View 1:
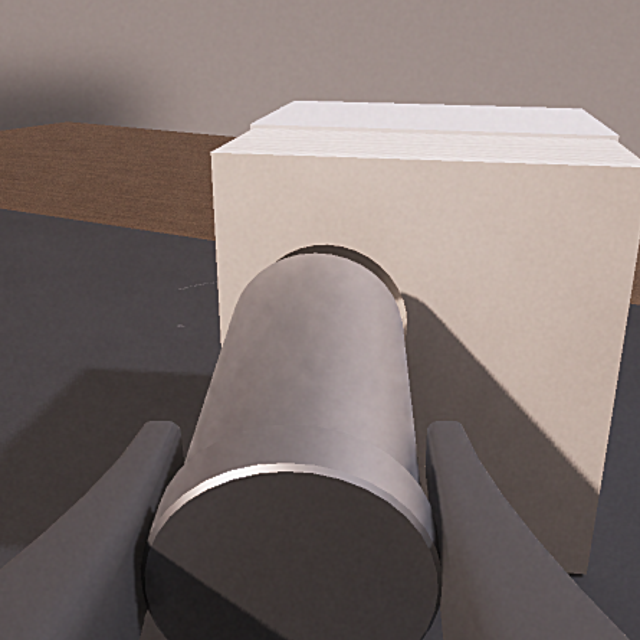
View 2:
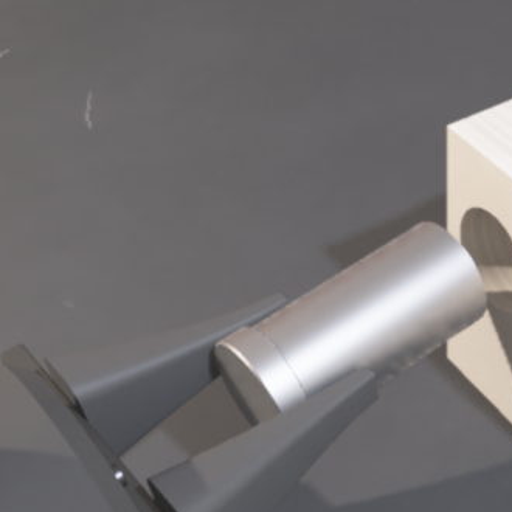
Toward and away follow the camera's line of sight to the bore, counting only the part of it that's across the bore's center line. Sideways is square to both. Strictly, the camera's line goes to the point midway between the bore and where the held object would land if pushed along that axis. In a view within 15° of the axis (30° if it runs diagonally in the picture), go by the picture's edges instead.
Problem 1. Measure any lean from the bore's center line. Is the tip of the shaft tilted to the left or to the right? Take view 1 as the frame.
The tip is tilted to the left.
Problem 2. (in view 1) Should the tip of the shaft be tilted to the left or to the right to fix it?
The tip should be tilted to the right.
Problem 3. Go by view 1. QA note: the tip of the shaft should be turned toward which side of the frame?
Right
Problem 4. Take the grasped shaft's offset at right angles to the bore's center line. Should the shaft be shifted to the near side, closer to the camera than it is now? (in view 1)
No
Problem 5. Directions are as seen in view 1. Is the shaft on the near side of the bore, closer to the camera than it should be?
Yes
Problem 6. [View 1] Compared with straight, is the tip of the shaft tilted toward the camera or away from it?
The tip is tilted 2° toward the camera.
